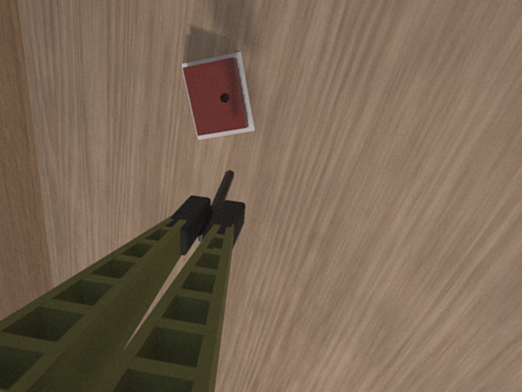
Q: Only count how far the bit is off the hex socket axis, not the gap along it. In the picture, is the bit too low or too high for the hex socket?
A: It's too low in the picture.
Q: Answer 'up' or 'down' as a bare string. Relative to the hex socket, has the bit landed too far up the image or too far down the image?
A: down
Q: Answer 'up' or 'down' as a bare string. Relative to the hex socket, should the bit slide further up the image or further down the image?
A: up
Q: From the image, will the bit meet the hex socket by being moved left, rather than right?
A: Yes
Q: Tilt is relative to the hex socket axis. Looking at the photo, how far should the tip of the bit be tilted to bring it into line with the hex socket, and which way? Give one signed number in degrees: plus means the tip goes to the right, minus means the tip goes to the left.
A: 3°
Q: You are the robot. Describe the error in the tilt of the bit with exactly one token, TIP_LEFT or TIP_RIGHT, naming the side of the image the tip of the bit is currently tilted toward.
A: TIP_LEFT
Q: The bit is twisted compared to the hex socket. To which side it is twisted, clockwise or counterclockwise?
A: Clockwise
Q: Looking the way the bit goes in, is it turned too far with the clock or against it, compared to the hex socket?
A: With it
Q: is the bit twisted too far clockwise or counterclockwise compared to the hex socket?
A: clockwise
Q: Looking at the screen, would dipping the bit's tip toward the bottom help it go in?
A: Yes
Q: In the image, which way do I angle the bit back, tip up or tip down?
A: Tip down
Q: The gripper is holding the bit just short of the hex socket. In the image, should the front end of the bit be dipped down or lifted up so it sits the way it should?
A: down
